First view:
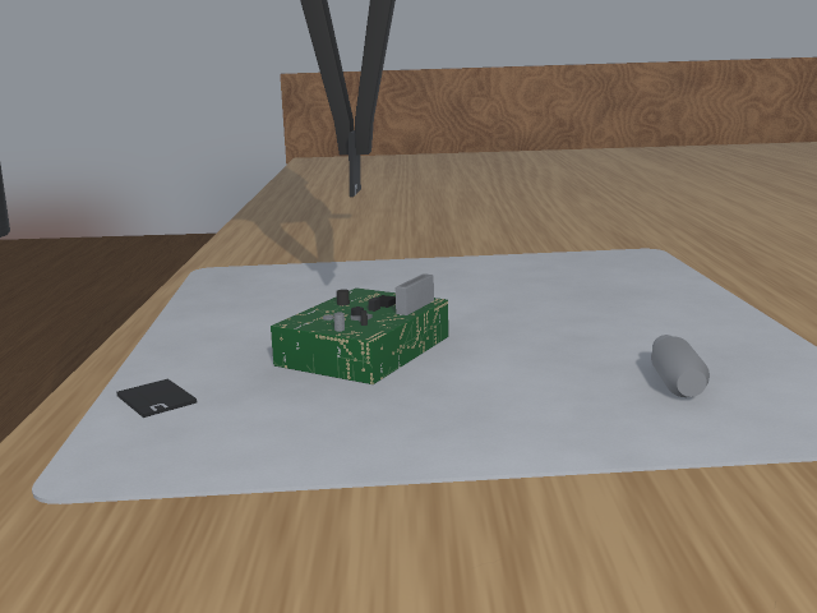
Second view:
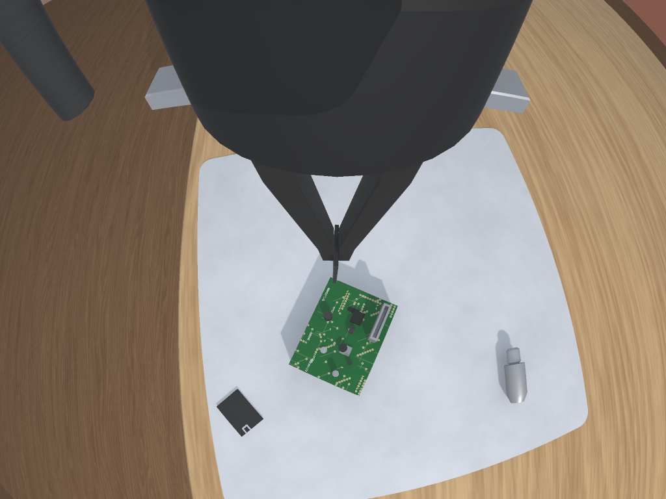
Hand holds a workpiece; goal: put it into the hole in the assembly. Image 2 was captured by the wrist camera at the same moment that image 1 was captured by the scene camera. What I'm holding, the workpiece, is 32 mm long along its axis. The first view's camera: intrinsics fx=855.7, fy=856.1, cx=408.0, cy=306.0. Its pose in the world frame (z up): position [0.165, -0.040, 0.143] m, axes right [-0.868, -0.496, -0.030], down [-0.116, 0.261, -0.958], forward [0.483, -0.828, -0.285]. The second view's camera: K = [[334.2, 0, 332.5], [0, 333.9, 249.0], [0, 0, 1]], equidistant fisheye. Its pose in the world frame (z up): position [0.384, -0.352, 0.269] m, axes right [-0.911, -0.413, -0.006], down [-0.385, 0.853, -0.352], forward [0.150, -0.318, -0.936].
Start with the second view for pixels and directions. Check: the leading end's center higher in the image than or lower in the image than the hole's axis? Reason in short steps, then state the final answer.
Leading end at [334, 264], hole at [380, 321]
Gap along the axis ≈ 38.9 mm
Pushed straight in, it lands at [334, 280]
Its miss has a component of 41.5 px up in the image
Scale that way ≈ 1.36 px/mm
Offset = 41.5 / 1.36 = 30.5 mm
Answer: Higher
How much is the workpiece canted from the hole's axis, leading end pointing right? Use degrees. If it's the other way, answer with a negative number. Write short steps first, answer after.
Leading end at [334, 264]
30 mm back along its center line: [336, 246]
If it were straight, that would be at [334, 246]
The difference has a component of 1.9 px right
At about 1.88 px/mm, that's 1.9 / 1.88 = 1.0 mm
Its rear end leans asin(1.0 / 30) = 2° that way, so its leading end points left
Answer: -2
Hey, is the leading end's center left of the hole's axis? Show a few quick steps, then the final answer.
Leading end at [334, 264], hole at [380, 321]
Gap along the axis ≈ 38.9 mm
Pushed straight in, it lands at [334, 280]
Its miss has a component of 45.5 px left
Scale that way ≈ 1.39 px/mm
Offset = 45.5 / 1.39 = 32.7 mm
Answer: Yes
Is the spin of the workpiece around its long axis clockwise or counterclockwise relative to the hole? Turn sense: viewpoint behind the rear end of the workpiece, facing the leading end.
Counterclockwise
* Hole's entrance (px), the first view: [414, 280]
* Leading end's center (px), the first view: [355, 193]
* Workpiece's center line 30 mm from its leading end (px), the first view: [354, 134]
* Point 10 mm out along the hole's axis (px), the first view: [414, 260]
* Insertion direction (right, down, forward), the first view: [0.03, 0.96, 0.28]
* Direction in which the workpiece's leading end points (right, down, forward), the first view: [0.00, 0.96, 0.28]
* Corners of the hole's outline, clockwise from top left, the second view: [385, 305], [389, 306], [375, 338], [372, 336]
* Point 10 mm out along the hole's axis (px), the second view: [382, 319]
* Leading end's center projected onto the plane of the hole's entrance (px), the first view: [358, 266]
